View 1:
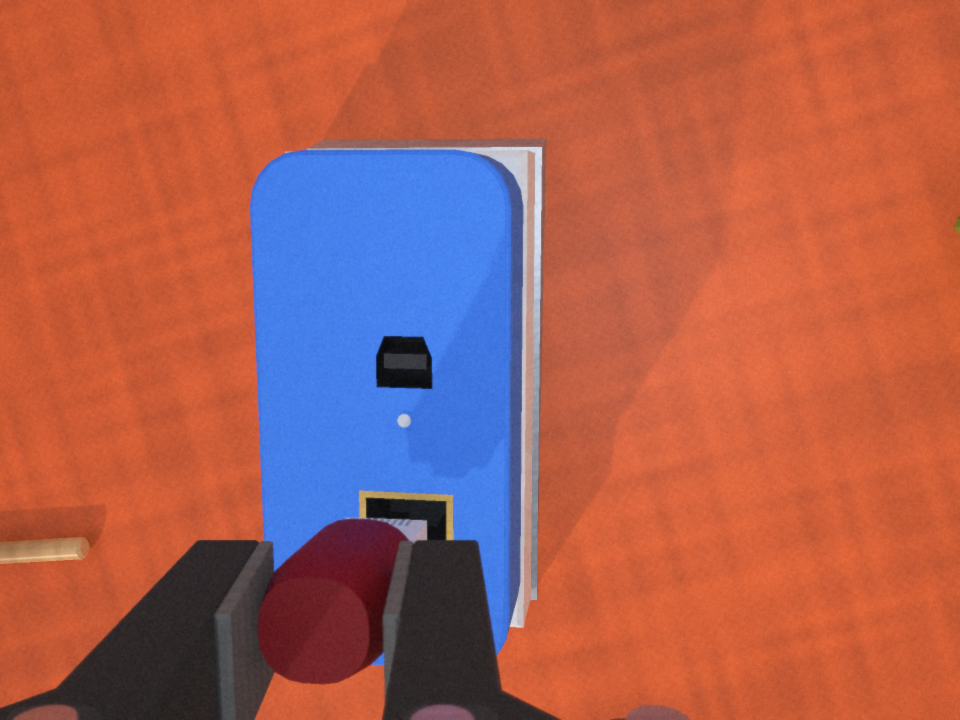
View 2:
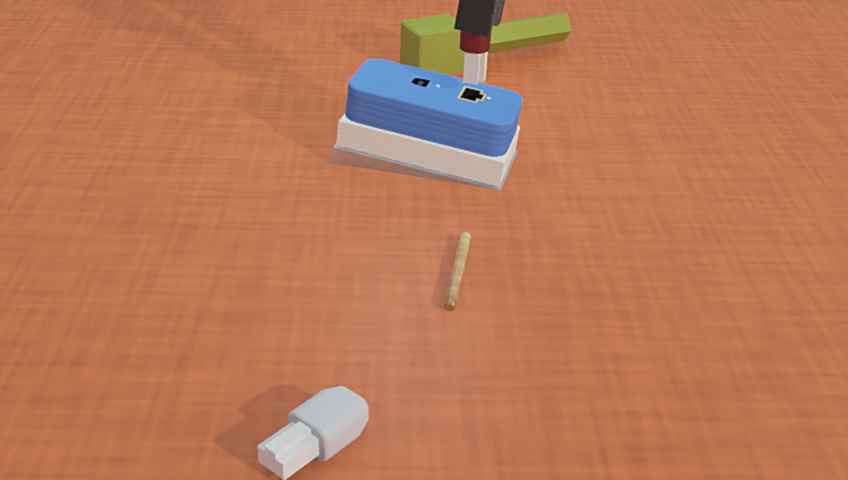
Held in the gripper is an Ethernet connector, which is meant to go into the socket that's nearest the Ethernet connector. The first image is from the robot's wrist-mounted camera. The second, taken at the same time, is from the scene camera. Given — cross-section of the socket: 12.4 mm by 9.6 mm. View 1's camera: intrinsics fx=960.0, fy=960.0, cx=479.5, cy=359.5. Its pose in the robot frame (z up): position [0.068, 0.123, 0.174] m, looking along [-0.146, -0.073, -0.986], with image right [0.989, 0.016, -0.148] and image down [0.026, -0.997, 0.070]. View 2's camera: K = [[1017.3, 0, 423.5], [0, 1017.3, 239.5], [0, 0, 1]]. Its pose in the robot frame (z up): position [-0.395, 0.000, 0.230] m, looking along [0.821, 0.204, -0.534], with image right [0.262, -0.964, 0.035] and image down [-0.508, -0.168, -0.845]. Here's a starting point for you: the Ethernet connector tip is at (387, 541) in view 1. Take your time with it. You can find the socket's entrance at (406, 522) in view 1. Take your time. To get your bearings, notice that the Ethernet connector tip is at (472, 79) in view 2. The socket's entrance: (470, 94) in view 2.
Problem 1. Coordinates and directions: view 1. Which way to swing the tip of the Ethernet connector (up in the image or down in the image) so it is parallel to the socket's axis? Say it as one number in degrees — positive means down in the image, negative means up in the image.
-6
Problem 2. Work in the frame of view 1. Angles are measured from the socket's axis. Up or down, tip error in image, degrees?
Down 6°
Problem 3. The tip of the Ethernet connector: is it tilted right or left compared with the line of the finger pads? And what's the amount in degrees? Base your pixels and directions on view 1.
right, 6 deg
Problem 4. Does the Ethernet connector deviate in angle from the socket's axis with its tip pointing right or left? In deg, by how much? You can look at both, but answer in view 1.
left, 2 deg
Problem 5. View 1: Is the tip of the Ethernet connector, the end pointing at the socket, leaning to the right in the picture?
No
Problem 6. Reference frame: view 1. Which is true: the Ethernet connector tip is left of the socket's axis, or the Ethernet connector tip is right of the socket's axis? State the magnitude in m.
left, 0.0010 m
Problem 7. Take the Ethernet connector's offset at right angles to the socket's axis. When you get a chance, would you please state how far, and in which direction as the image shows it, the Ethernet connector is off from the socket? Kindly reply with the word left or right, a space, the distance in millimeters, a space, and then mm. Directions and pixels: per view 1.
left 1.0 mm
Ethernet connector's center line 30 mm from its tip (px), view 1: (331, 608)
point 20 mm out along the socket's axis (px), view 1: (371, 574)
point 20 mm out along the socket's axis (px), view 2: (477, 54)
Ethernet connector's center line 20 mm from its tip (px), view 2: (475, 38)
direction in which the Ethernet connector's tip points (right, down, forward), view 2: [-0.04, 0.87, 0.50]
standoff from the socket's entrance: 0.0079 m
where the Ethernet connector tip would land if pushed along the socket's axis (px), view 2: (470, 95)
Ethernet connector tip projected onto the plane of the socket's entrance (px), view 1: (399, 522)
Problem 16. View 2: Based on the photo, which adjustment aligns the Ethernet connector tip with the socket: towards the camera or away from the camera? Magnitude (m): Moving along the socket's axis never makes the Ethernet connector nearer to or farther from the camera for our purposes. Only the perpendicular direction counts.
away, 0.0010 m
